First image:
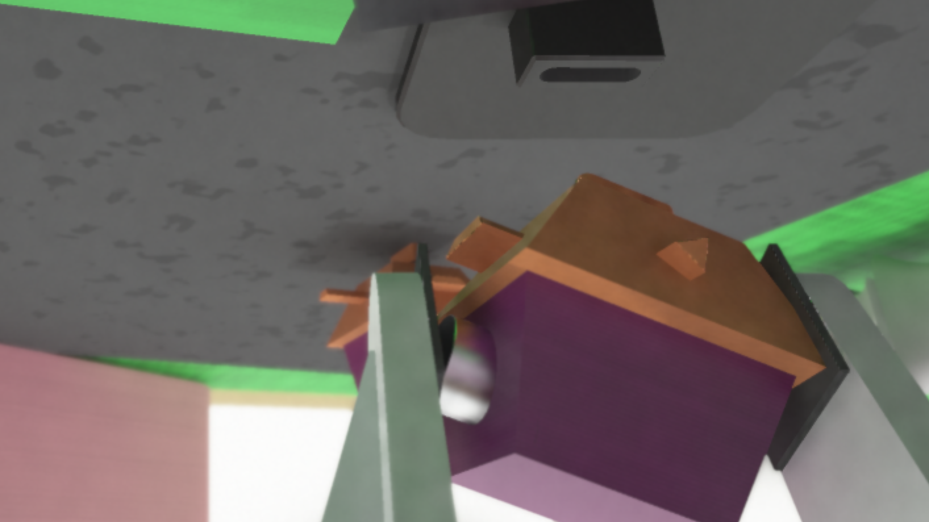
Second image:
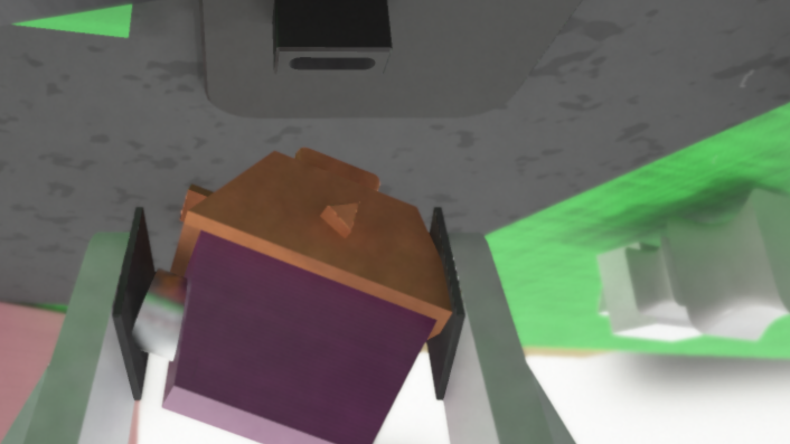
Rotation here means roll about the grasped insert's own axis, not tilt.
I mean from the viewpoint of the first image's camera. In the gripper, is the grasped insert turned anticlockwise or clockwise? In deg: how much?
clockwise, 14 degrees

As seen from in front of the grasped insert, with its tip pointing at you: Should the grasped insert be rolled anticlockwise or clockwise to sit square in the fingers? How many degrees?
clockwise, 14 degrees
